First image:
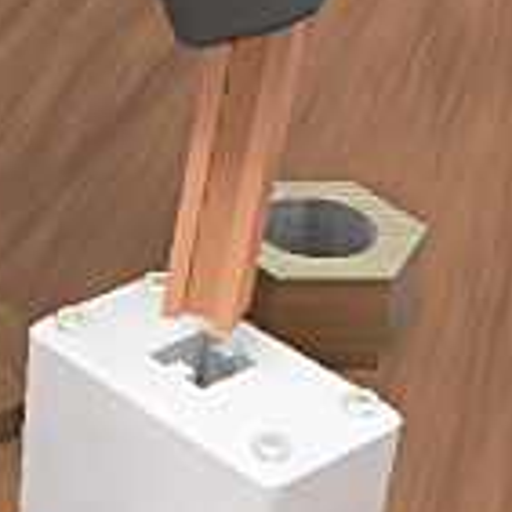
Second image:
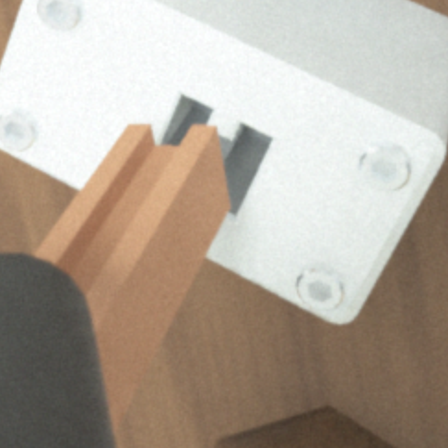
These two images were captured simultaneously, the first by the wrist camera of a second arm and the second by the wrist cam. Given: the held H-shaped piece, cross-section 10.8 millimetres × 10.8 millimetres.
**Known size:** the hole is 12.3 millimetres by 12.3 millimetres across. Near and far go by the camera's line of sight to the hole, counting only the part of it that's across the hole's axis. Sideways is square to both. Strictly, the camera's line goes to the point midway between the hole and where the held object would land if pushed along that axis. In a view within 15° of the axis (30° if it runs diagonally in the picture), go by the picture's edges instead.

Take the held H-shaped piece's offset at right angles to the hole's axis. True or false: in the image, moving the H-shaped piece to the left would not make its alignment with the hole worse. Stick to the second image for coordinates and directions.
False
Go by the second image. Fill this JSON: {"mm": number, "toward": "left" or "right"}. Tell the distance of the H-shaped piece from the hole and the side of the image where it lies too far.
{"mm": 2.4, "toward": "left"}
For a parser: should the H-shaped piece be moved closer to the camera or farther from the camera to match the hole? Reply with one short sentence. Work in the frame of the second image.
It should be moved farther from the camera.
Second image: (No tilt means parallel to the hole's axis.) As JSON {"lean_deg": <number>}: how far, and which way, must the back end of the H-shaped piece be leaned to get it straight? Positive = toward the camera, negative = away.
{"lean_deg": 5.5}
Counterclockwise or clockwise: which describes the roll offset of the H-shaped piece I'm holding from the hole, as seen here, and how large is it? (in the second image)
Counterclockwise, 28.8°.
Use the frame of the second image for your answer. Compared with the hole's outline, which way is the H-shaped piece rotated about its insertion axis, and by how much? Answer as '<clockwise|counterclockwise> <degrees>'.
counterclockwise 28.8
